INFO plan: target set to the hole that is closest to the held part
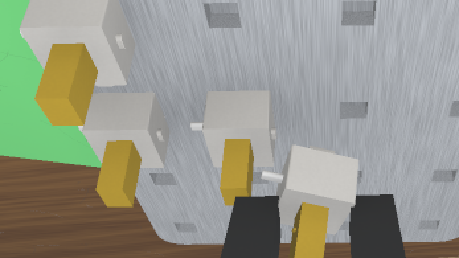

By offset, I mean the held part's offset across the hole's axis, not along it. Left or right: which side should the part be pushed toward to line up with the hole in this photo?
right
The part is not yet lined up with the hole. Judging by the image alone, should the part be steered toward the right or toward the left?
Toward the right
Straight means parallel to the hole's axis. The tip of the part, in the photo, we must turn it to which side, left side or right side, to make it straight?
left
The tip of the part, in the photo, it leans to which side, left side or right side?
right
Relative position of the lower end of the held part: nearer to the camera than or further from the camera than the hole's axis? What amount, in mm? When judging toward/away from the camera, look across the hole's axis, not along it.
Nearer, 2.6 mm
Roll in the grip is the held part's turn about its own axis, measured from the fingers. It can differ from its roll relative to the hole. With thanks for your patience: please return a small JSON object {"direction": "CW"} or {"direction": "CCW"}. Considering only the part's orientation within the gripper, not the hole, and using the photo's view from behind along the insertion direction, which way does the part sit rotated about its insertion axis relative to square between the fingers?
{"direction": "CW"}
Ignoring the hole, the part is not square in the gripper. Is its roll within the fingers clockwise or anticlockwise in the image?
Clockwise
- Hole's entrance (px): (353, 110)
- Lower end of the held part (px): (319, 154)
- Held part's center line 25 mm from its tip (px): (308, 236)
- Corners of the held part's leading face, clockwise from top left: (309, 144), (335, 150), (328, 163), (304, 158)
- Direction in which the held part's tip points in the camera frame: [0.11, -0.84, 0.53]
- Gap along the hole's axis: 17.1 mm
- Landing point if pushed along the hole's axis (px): (319, 105)
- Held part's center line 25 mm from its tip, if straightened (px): (319, 236)
